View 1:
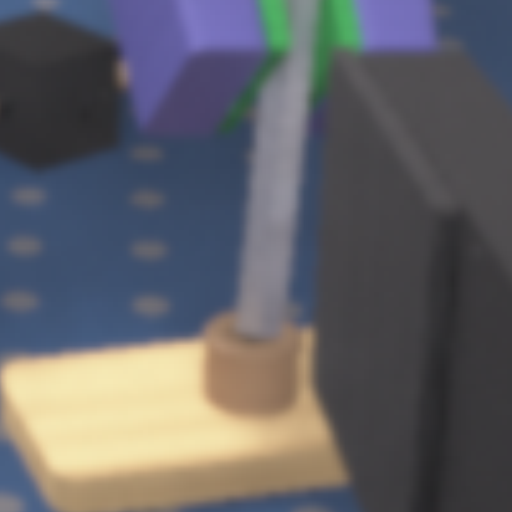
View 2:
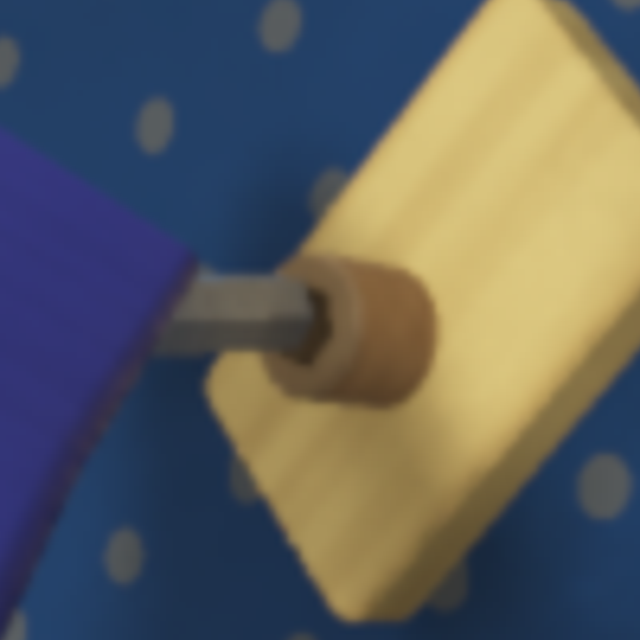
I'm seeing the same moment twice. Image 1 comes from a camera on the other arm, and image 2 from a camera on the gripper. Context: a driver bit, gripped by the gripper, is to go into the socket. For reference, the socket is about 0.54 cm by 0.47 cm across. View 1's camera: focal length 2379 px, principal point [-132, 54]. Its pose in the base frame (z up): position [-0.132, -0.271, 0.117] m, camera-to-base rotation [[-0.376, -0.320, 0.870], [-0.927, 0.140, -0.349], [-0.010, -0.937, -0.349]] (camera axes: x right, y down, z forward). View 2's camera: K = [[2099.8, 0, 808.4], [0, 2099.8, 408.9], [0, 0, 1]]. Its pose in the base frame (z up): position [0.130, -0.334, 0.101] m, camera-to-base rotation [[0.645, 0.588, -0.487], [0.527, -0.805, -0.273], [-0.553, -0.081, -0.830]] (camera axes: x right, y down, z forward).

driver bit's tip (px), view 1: [258, 332]
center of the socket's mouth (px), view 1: [253, 330]
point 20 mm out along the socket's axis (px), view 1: [263, 137]
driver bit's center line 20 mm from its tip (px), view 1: [280, 130]
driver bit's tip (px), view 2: [289, 312]
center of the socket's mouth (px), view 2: [303, 324]
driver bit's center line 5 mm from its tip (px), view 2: [225, 313]
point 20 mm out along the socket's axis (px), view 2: [21, 282]
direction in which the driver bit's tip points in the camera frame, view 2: [0.55, -0.05, 0.83]
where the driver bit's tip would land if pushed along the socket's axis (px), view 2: [294, 313]
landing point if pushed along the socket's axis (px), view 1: [258, 336]
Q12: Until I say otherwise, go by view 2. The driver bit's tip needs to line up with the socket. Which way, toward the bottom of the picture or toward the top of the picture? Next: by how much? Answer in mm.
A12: down, 1 mm
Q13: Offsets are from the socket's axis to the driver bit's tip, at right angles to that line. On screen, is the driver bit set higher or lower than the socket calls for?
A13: higher
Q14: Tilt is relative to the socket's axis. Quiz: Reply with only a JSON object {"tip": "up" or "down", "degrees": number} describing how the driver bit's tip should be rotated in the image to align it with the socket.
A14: {"tip": "down", "degrees": 8}
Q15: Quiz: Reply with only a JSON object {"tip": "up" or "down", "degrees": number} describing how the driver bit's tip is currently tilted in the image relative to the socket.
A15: {"tip": "up", "degrees": 8}
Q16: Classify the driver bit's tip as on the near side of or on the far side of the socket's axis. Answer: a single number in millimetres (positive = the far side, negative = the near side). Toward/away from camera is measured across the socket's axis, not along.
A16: 1
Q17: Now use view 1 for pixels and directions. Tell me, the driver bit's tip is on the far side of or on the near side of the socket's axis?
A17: near side
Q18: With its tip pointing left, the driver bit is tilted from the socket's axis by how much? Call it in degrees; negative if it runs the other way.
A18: 3
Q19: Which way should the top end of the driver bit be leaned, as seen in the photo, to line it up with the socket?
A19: Left
